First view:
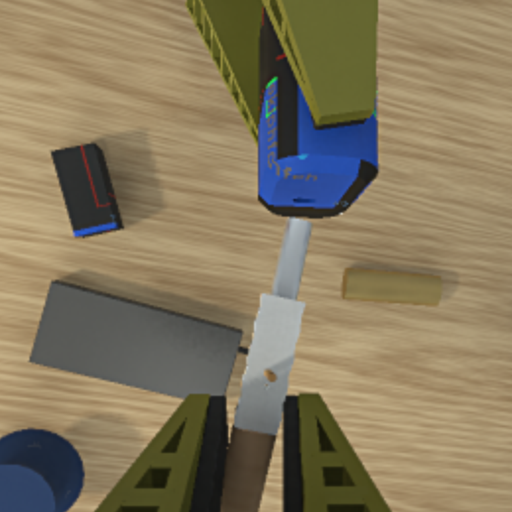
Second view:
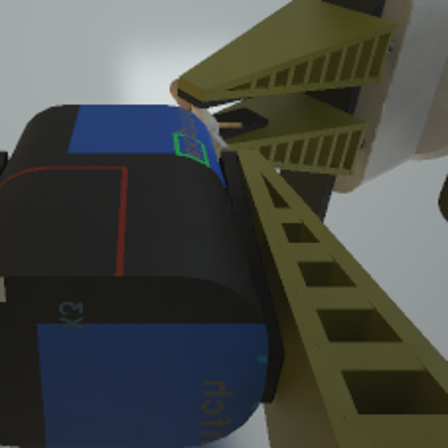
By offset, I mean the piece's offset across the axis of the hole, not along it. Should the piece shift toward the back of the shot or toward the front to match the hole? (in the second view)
Toward the front

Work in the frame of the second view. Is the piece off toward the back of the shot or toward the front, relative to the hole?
Toward the back

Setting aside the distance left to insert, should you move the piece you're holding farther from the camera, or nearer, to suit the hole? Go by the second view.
Nearer

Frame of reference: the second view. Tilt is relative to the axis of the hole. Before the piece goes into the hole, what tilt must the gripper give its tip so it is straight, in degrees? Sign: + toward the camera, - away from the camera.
-11.2°

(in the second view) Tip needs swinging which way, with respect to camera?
Away from the camera.

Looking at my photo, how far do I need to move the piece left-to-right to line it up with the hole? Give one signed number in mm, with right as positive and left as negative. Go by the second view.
-21.1 mm

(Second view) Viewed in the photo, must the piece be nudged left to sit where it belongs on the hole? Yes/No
Yes

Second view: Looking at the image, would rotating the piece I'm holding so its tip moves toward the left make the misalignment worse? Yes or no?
No
